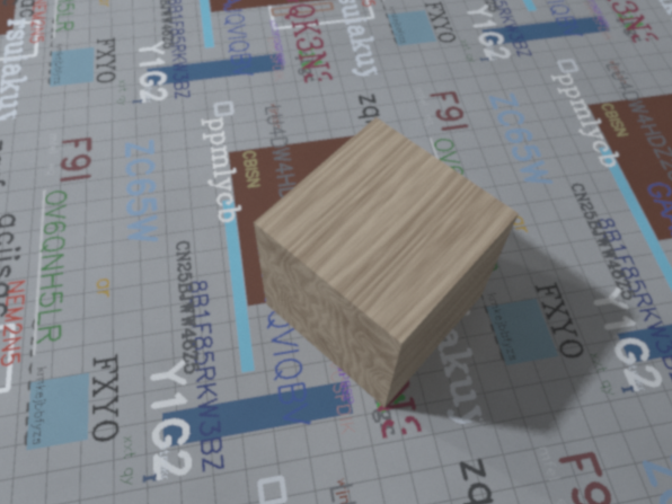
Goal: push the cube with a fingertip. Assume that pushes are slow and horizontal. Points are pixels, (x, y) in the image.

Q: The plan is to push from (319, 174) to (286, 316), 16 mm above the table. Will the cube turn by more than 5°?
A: Yes.
